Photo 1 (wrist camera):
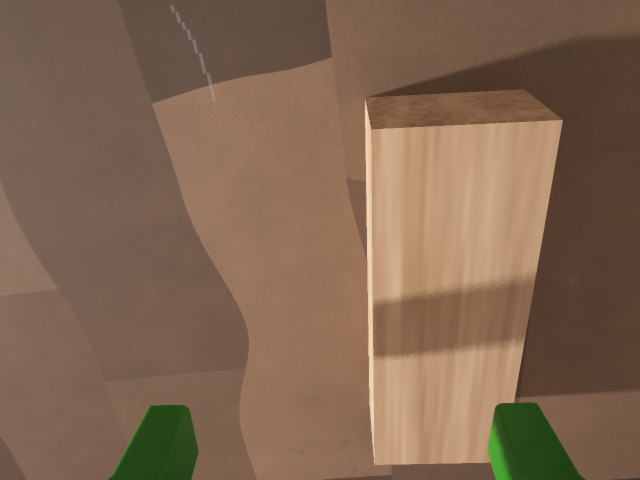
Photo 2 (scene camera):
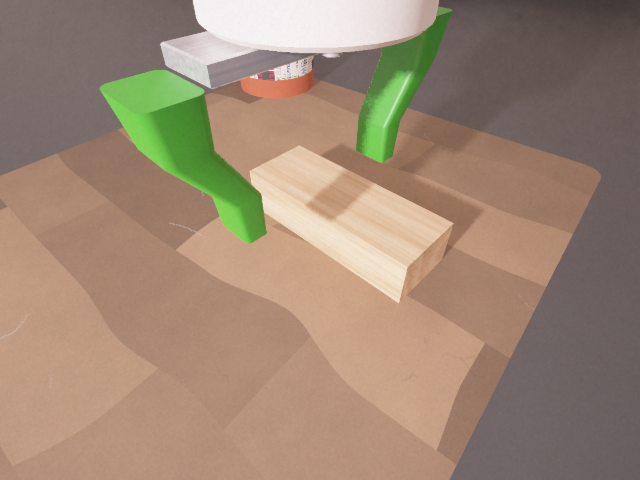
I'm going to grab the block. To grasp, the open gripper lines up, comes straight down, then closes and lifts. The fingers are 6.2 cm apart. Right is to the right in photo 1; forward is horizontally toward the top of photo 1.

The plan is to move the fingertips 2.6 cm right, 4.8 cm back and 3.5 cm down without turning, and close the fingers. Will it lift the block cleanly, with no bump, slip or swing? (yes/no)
no
